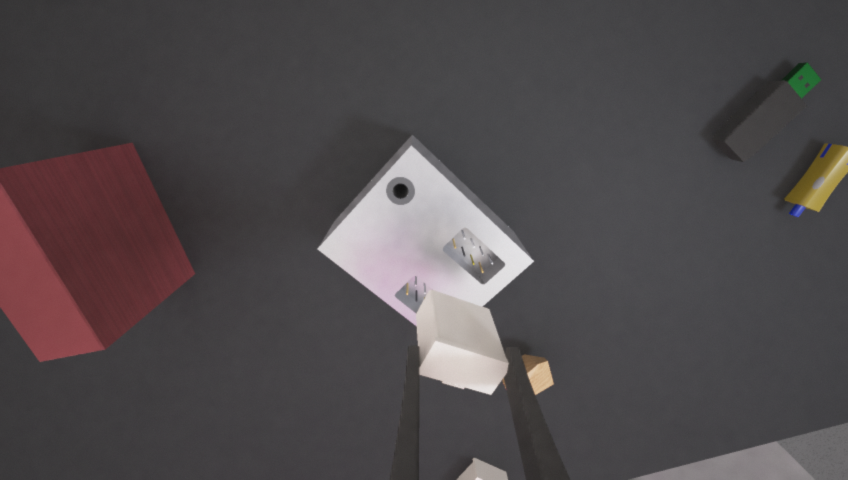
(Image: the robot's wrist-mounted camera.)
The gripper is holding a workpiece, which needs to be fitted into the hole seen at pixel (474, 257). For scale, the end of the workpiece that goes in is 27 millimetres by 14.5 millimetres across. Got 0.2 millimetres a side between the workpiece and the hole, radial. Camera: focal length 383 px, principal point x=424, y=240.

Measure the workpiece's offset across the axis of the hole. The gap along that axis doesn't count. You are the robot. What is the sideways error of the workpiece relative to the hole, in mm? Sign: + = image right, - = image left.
-14.5 mm
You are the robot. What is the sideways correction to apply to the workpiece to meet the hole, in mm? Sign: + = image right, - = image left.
+14.5 mm
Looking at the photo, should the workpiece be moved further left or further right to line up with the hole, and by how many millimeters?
Further right, 14.5 mm
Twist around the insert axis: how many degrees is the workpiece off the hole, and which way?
19.1°, counterclockwise
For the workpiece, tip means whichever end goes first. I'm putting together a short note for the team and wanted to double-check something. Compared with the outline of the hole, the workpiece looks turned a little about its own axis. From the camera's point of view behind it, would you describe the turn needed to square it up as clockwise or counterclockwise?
Clockwise
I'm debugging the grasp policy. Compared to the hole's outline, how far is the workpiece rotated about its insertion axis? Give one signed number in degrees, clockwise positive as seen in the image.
-19.1°
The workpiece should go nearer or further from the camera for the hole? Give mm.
Nearer, 9.3 mm.
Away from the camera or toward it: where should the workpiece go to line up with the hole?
Toward it
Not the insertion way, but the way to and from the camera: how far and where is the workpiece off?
9.3 mm too far from the camera
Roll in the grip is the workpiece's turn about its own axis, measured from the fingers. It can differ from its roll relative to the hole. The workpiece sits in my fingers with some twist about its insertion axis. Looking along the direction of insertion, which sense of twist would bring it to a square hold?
Counterclockwise
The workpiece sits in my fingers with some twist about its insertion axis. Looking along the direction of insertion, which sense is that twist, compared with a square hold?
Clockwise
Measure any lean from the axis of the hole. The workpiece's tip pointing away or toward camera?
toward
